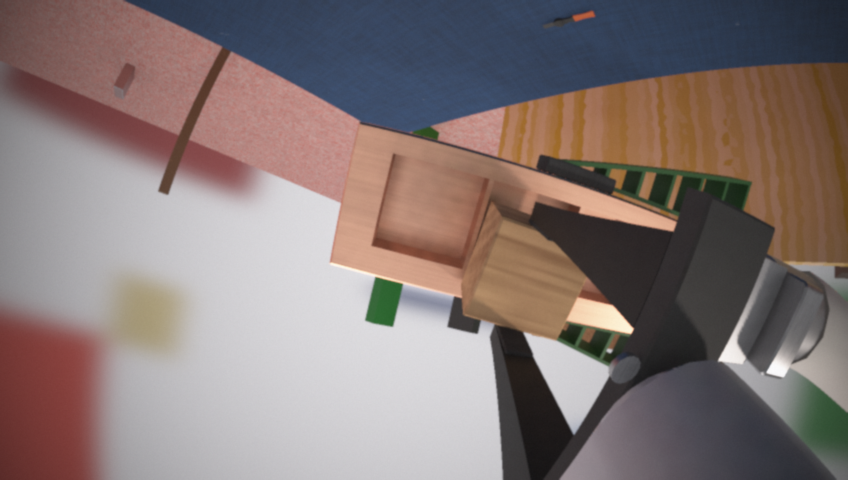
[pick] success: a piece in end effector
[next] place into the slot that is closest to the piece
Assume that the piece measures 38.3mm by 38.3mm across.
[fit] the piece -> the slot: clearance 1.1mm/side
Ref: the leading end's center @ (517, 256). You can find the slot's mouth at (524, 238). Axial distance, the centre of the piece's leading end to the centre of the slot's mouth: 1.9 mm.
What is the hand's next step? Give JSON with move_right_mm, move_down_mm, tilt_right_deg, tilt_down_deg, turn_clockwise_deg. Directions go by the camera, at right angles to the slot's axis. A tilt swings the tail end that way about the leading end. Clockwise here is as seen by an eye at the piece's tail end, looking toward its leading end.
{"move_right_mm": 3.1, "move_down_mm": -7.6, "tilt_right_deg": 2, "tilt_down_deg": 1, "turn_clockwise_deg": -3}

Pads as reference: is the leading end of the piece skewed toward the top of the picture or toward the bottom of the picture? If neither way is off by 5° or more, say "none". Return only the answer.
none

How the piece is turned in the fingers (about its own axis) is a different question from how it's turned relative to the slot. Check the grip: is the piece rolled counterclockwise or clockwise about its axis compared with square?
clockwise

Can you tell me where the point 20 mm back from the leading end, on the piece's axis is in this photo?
(526, 273)

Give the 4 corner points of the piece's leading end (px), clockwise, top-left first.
(492, 203), (570, 231), (538, 305), (463, 282)

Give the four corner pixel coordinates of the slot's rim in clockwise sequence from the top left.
(494, 180), (581, 207), (550, 290), (466, 270)

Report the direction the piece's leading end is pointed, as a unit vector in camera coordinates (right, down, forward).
[0.06, -0.28, 0.96]

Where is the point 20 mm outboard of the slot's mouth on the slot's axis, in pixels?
(536, 253)

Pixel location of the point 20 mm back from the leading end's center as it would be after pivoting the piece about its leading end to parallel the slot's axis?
(528, 274)

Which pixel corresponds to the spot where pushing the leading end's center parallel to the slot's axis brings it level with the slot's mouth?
(516, 255)
